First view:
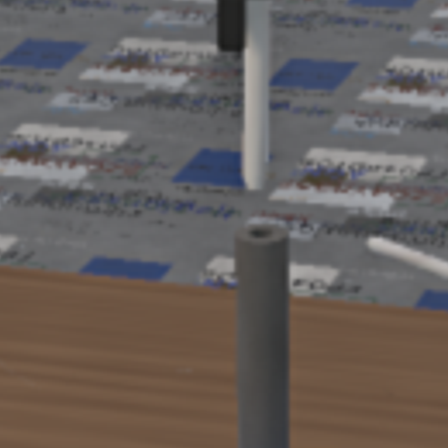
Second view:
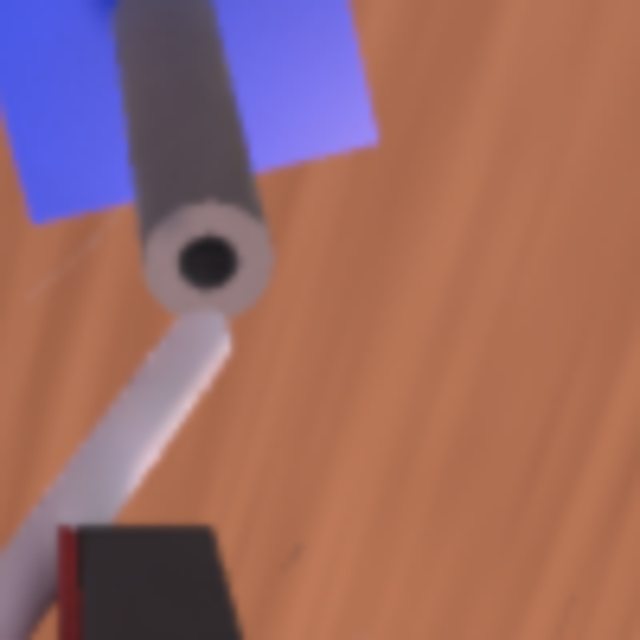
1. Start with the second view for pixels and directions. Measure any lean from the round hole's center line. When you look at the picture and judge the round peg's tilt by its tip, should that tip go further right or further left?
The tip should go further left.
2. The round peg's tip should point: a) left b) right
a
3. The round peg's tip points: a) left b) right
b
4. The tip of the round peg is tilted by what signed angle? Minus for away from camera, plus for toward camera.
-4°
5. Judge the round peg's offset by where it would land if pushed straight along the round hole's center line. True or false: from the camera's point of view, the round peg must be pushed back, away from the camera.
False
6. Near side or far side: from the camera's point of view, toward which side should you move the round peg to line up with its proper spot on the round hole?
Near side
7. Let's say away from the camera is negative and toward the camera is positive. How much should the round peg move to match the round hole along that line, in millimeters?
+1 mm
